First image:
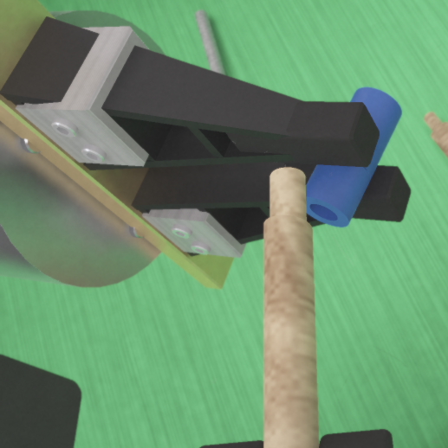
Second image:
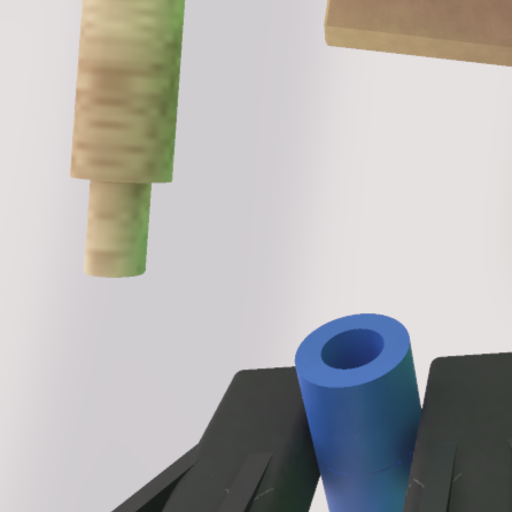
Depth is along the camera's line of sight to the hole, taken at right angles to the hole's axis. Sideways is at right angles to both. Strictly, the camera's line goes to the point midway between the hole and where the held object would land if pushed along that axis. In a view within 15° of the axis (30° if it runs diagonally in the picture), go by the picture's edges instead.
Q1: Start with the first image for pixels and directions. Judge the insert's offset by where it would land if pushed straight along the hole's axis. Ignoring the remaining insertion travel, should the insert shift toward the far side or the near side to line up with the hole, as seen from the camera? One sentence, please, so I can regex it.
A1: It should shift toward the far side.
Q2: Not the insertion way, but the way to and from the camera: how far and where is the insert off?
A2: 22 mm too close to the camera
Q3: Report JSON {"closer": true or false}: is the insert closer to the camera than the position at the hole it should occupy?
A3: {"closer": true}
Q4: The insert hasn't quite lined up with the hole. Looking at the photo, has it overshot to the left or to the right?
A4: It has overshot to the left.
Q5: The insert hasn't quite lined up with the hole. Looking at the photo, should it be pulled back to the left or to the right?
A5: It should be pulled back to the right.
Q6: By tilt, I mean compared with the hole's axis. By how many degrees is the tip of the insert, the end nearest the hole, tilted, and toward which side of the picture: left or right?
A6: 25.4° to the left
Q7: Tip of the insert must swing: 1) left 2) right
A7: 2
